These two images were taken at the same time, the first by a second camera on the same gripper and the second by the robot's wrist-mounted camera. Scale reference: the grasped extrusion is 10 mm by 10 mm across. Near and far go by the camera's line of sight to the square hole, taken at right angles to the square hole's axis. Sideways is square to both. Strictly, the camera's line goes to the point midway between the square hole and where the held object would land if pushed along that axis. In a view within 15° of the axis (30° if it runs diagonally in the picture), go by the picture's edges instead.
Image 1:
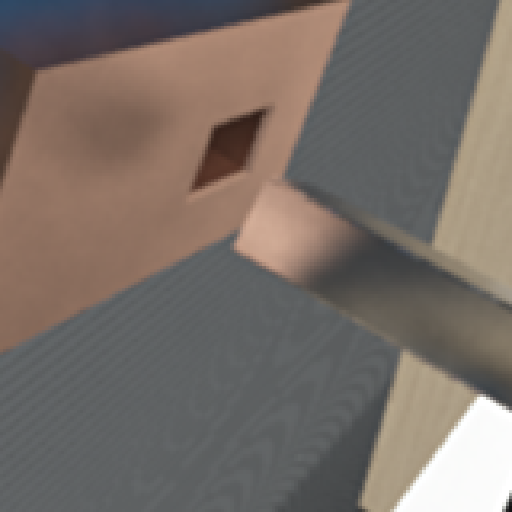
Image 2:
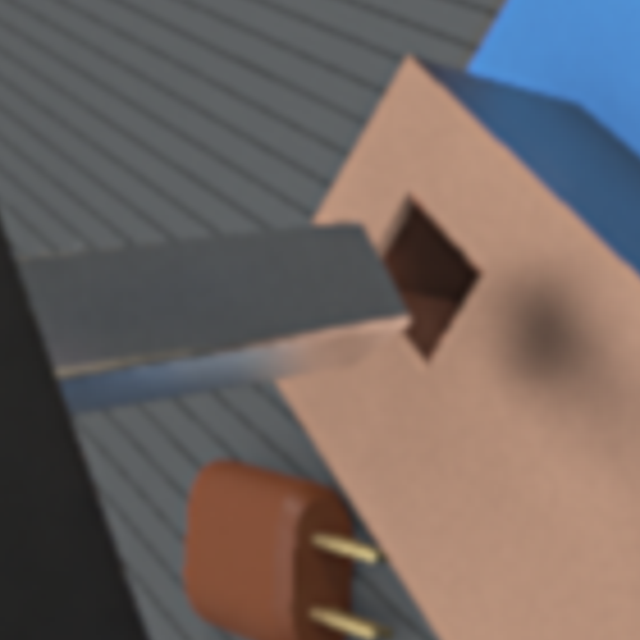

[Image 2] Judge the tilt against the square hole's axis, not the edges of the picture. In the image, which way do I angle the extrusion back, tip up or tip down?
Tip down
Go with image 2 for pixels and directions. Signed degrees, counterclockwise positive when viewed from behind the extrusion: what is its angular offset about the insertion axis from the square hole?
-22.8
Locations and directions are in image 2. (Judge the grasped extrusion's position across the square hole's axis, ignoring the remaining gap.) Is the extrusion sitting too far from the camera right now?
No
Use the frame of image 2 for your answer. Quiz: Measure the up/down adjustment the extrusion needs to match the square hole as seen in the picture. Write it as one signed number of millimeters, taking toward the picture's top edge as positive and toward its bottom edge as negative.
+2 mm
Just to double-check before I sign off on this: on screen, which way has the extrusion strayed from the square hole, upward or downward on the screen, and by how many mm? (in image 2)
Downward, 2 mm
